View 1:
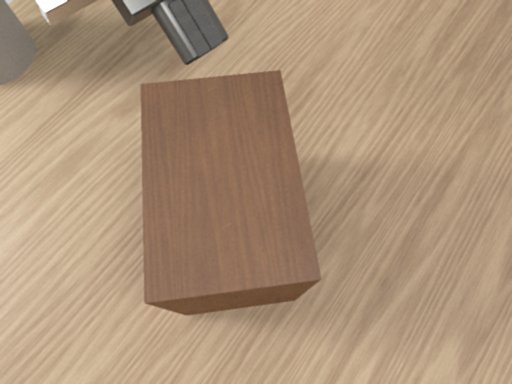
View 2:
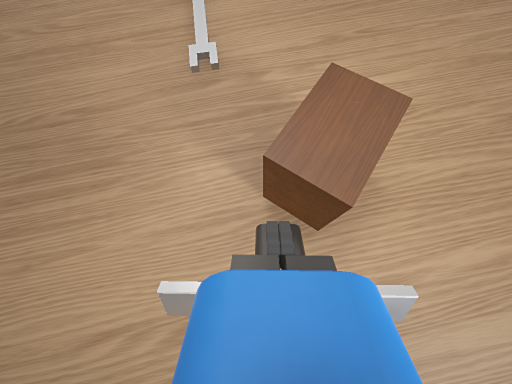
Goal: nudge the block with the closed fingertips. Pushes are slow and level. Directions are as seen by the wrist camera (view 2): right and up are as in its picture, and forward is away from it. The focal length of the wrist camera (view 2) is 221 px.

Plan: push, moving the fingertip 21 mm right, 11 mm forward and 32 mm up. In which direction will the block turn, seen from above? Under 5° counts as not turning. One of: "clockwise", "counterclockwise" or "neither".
neither

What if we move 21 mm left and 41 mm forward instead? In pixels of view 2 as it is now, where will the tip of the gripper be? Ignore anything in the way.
(247, 220)

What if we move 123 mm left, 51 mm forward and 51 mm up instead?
(130, 160)

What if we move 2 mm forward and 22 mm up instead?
(277, 194)
